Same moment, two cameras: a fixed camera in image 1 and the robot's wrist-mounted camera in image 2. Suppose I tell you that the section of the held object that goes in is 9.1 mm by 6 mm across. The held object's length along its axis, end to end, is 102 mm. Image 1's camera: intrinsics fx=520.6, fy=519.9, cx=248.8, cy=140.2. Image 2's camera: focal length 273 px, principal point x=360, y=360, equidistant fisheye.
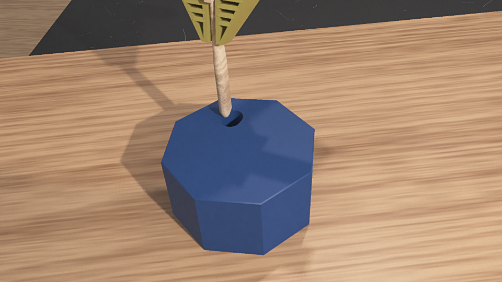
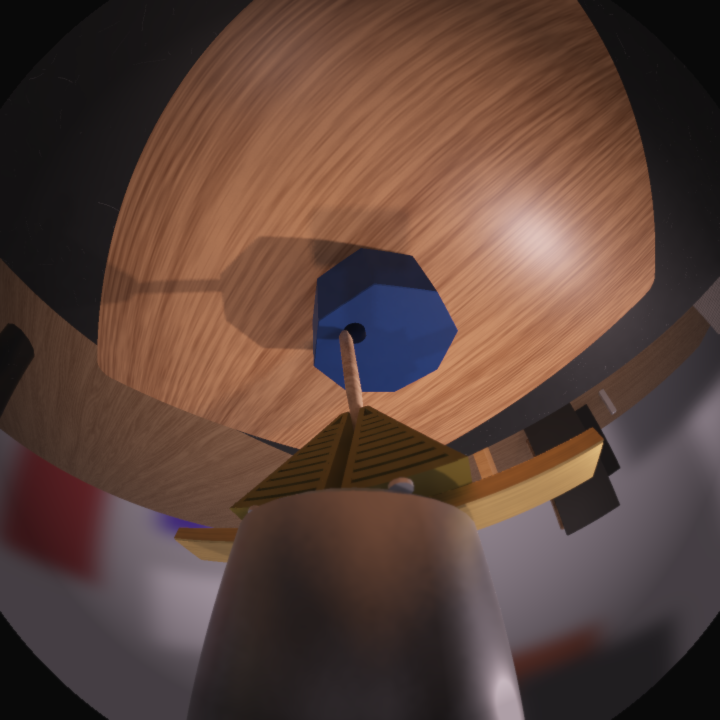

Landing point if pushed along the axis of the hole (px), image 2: x=345, y=333
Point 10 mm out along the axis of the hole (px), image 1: x=230, y=105
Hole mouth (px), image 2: x=354, y=333
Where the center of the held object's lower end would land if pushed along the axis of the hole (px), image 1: x=226, y=114
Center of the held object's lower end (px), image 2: x=345, y=333
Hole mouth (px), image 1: x=231, y=118

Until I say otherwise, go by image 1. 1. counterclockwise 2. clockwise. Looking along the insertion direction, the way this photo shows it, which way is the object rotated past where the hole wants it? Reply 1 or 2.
1
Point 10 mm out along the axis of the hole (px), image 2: x=357, y=346

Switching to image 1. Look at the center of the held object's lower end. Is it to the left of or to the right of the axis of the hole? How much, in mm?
Left, 3 mm

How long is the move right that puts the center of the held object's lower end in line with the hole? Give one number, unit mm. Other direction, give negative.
3
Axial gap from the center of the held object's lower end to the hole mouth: 0 mm

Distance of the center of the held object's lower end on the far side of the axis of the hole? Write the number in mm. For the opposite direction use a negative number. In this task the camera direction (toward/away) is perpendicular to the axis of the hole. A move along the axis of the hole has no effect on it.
4

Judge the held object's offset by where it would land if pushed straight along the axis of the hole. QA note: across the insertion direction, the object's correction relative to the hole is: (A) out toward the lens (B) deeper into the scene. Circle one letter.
A
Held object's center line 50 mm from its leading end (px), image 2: x=357, y=413
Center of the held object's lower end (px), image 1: x=226, y=114
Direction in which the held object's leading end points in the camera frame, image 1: [0.06, 0.72, 0.69]

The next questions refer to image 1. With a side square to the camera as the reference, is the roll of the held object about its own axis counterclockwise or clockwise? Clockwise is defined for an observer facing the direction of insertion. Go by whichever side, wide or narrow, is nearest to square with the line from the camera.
Clockwise
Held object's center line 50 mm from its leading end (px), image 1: x=217, y=42
